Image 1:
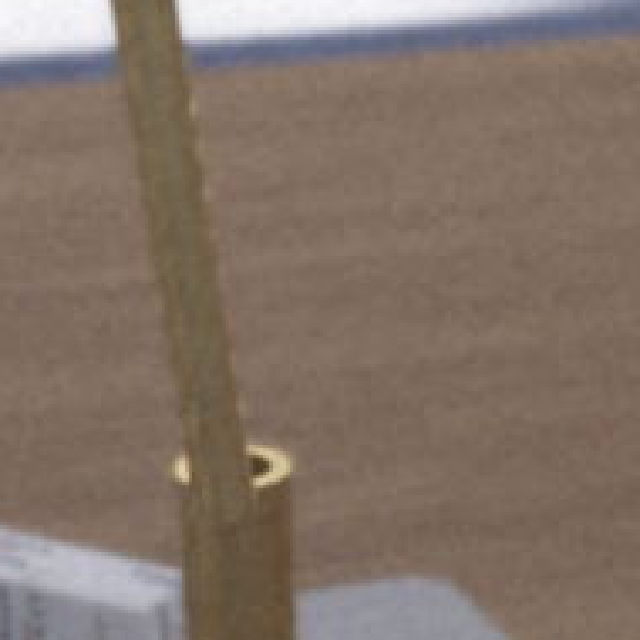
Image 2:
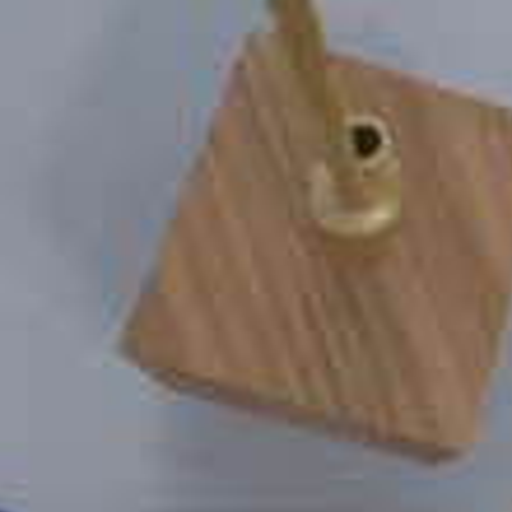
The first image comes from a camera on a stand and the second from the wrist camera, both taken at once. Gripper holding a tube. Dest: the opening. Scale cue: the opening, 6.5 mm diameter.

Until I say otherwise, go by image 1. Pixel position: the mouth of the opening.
(232, 467)

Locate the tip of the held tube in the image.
(226, 511)

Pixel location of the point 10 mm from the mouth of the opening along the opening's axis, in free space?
(227, 351)

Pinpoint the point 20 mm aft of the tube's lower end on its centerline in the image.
(186, 265)

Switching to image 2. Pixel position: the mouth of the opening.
(362, 141)

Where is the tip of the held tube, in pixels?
(353, 198)

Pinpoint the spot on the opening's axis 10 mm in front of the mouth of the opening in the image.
(363, 125)

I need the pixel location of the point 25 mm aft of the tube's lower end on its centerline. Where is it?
(339, 155)

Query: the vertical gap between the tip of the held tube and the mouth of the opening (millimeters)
0

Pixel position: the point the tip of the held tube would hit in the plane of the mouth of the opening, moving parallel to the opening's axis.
(353, 198)

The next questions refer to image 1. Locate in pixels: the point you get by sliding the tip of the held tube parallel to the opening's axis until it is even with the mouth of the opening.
(226, 515)

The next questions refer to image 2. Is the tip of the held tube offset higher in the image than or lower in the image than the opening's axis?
lower

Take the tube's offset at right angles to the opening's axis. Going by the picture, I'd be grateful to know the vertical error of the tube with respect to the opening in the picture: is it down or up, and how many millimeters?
Down, 10 mm

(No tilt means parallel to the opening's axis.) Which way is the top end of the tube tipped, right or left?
It's tipped left.

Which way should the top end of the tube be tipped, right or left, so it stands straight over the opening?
It should be tipped right.

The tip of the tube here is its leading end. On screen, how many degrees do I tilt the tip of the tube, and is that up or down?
2°, up

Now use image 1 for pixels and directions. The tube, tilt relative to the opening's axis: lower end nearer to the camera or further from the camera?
nearer

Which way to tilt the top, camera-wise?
Toward the camera.
